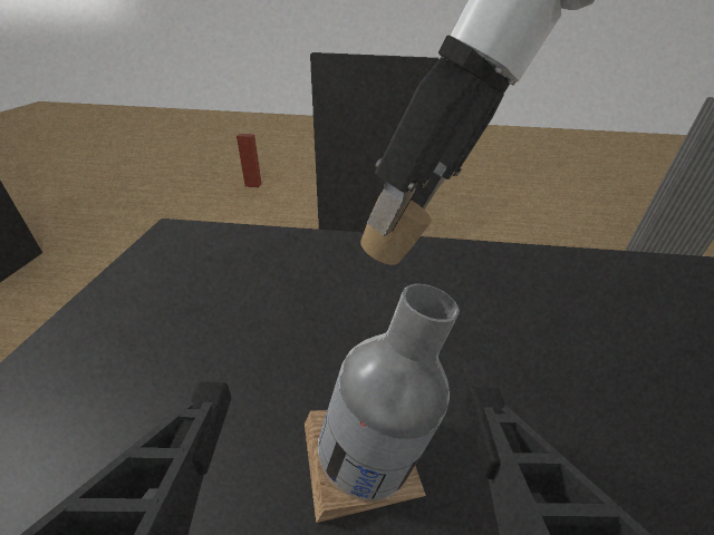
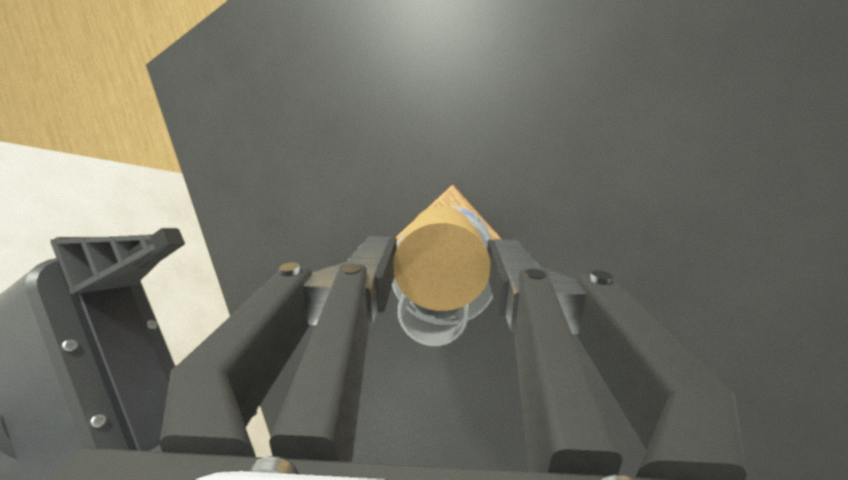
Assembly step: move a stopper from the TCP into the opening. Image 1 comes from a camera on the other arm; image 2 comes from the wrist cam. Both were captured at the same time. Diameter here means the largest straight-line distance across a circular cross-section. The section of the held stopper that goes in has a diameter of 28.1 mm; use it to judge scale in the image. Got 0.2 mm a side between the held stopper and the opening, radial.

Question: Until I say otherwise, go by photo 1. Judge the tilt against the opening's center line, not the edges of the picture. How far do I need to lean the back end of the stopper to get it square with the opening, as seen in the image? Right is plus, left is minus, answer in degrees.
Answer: -11.4°
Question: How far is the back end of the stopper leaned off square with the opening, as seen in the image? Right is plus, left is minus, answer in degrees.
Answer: 11.4°
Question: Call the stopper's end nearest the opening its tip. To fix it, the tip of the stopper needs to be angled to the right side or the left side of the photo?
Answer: It needs to be angled to the right side.
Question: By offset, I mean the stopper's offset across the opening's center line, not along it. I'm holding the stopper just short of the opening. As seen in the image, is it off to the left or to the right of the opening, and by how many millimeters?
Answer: To the left, 34.9 mm
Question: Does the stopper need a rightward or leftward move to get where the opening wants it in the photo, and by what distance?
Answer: Rightward, 34.9 mm
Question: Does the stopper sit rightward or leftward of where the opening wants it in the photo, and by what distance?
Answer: Leftward, 34.9 mm
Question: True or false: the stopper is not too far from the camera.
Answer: False
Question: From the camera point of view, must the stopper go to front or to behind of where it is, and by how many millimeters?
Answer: To front, 12.9 mm
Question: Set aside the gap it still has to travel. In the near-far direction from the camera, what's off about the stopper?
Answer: It's too far from the camera.
